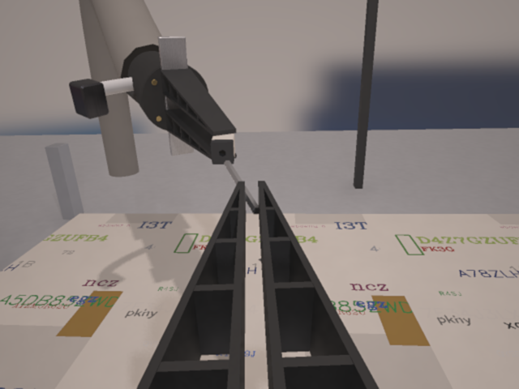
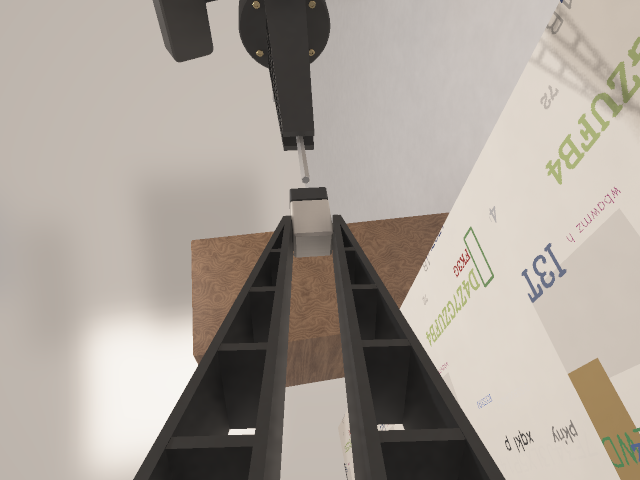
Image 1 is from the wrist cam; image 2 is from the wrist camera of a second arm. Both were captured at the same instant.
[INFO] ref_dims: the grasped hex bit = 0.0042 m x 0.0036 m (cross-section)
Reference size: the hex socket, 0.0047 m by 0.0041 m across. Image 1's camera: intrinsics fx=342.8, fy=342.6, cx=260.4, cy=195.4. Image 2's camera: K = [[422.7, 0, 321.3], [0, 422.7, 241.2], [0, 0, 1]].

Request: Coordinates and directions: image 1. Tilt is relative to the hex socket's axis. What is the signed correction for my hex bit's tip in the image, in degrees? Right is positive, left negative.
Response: 15.0°
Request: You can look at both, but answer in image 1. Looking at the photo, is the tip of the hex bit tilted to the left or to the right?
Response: To the left.
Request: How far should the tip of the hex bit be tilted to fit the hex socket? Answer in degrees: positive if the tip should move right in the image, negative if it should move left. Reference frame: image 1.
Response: +15.0°
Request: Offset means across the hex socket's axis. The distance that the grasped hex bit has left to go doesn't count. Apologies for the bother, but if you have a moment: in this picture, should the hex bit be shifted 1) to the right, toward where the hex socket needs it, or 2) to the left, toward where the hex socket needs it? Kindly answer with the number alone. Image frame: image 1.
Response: 2
